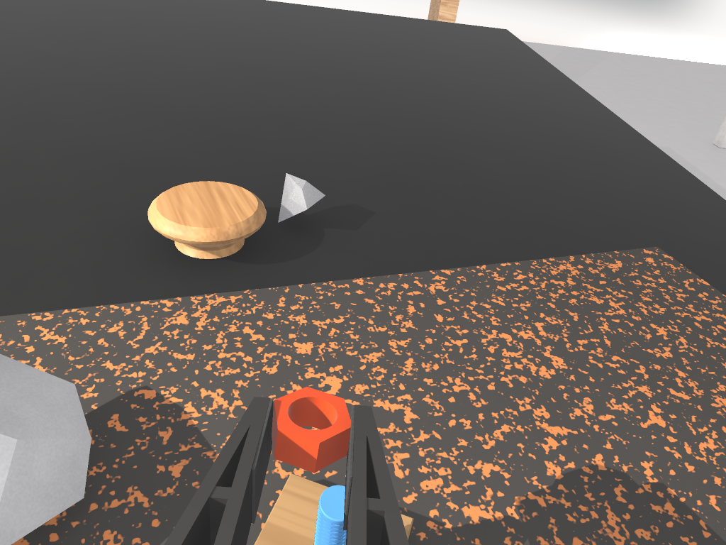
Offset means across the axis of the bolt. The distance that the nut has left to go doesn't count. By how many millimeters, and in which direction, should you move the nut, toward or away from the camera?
1 mm toward the camera

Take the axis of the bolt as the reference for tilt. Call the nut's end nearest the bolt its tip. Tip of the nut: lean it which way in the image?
Right

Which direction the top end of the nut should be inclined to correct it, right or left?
It should be inclined to the left.

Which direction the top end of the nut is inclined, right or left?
It is inclined to the right.

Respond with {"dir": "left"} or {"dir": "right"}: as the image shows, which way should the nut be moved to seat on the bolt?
{"dir": "right"}

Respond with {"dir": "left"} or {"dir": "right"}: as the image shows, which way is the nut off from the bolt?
{"dir": "left"}

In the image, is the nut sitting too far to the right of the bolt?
No

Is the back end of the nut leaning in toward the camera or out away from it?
away
